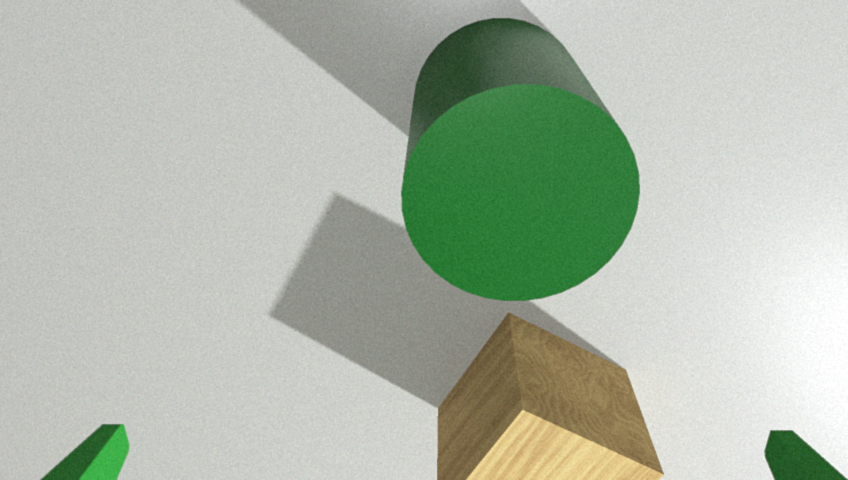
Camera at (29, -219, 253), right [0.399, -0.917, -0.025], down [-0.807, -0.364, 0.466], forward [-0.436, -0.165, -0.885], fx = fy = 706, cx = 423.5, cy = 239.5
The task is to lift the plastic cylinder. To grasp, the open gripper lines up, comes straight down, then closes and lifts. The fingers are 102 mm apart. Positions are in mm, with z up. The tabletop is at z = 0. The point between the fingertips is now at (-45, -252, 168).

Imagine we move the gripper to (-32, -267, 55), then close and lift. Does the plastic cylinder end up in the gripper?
Yes
